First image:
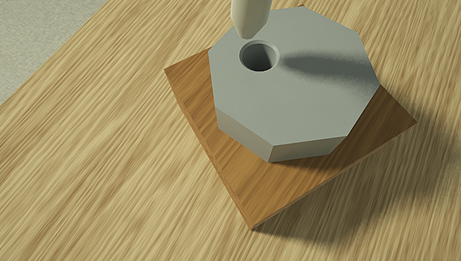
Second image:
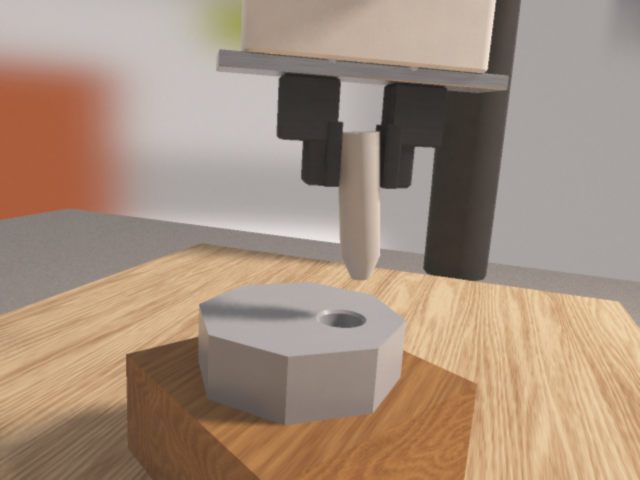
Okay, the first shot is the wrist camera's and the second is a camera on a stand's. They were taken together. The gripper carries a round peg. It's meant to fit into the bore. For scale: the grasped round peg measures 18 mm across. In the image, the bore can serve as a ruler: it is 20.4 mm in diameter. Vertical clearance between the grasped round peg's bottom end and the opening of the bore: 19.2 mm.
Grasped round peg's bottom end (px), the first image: [246, 32]
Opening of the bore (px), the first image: [259, 55]
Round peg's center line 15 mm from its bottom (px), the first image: [250, 8]
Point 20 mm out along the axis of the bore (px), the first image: [262, 29]
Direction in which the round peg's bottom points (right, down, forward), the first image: [-0.07, 0.41, 0.91]
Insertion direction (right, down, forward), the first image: [0.03, 0.40, 0.91]
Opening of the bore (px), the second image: [341, 318]
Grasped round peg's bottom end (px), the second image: [360, 277]
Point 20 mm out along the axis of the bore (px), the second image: [344, 276]
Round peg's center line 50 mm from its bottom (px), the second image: [358, 167]
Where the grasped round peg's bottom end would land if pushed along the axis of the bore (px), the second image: [357, 317]
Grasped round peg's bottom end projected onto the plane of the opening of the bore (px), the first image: [245, 57]
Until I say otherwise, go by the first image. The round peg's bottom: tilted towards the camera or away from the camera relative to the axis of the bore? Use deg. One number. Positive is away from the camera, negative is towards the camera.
-1
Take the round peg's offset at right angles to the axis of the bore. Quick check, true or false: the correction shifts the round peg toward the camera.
False
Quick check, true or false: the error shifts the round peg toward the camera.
True
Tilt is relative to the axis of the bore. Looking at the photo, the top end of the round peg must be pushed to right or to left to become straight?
left
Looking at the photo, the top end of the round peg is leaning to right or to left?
right
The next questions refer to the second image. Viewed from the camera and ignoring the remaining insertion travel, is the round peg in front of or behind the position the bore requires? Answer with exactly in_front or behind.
behind
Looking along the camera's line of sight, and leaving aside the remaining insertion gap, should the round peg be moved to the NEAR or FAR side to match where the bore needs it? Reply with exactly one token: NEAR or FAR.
NEAR
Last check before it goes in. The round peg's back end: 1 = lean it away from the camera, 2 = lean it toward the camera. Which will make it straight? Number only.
1
